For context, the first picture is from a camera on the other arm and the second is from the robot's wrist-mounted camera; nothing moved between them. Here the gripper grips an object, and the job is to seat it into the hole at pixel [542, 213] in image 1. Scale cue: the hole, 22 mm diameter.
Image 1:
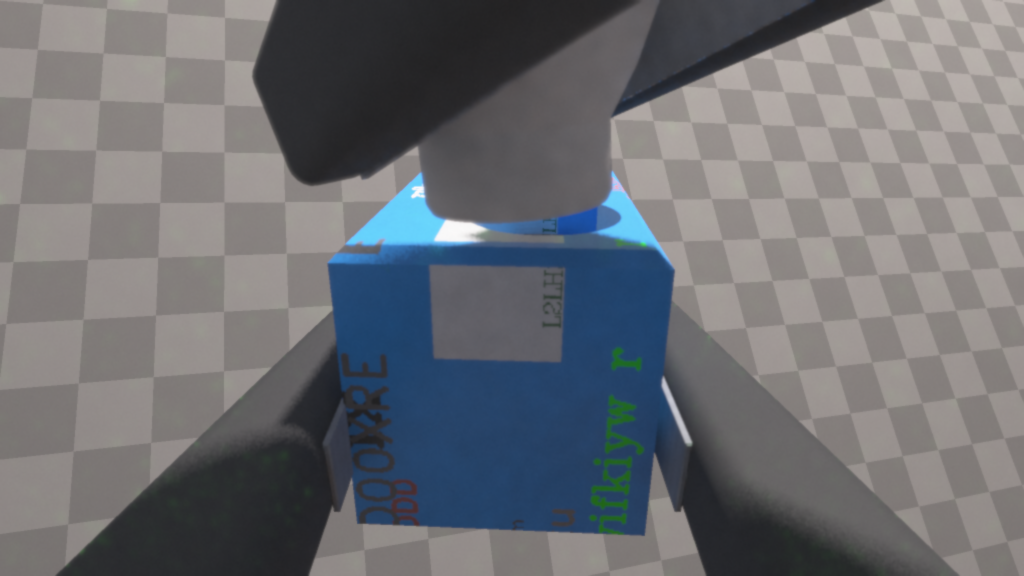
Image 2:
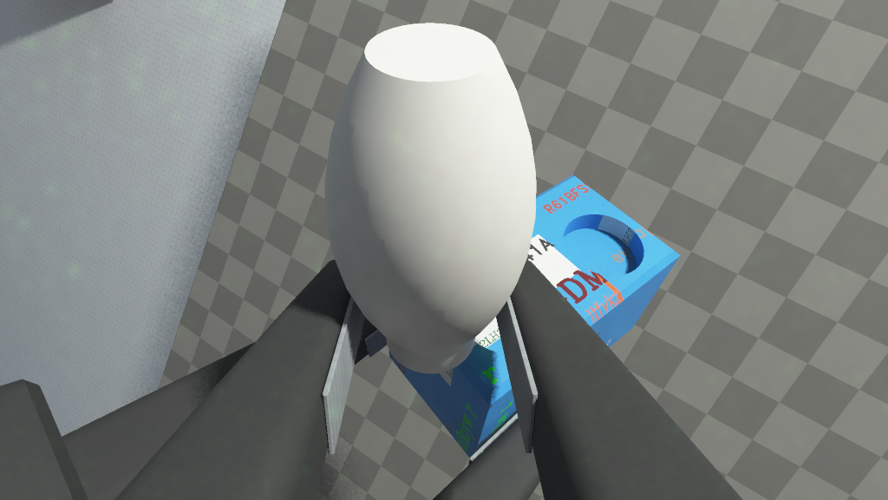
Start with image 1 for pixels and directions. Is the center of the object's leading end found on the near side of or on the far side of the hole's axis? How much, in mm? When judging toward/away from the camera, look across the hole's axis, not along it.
20.8 mm to the near side
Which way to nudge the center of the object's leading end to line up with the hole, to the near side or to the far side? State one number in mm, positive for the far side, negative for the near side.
20.8
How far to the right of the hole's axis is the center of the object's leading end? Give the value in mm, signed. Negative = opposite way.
-2.8
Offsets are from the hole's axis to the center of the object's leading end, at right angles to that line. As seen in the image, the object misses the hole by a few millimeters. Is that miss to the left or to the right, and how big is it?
To the left, 2.8 mm
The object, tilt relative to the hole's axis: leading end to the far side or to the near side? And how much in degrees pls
2° to the near side
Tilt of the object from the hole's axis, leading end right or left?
Right
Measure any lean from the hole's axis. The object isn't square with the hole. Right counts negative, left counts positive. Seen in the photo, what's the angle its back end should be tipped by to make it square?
-5°
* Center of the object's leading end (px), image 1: (519, 202)
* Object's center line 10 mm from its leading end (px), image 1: (511, 102)
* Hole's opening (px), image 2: (504, 312)
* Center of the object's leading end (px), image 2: (430, 336)
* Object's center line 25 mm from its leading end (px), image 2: (430, 257)
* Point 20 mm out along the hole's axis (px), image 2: (517, 261)
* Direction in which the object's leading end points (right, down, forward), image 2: [-0.01, 0.70, 0.71]
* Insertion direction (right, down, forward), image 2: [-0.05, 0.63, 0.77]
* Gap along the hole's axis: 6.4 mm
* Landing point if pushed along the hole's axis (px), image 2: (429, 350)
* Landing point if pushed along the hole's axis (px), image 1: (518, 260)
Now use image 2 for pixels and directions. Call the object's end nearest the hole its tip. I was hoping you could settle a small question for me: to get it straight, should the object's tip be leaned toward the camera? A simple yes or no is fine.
No
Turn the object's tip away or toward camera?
away
